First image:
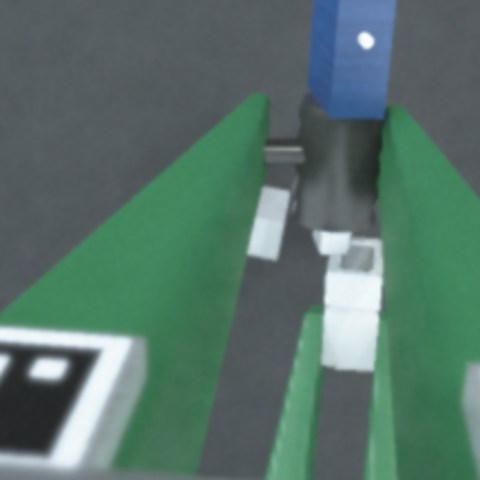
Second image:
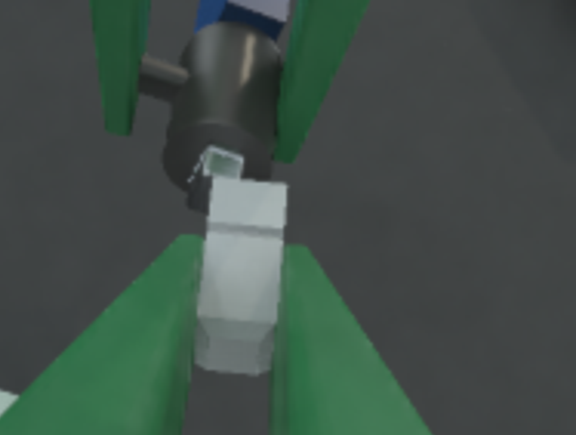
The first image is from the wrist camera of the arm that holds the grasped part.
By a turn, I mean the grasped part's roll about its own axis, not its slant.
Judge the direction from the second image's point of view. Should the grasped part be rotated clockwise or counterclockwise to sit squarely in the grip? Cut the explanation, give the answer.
Counterclockwise
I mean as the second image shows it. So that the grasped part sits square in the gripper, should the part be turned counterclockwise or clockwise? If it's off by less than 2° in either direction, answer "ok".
Counterclockwise
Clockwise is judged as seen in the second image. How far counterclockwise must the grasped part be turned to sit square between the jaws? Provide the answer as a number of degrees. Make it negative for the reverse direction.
13
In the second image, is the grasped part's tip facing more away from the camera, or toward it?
Toward
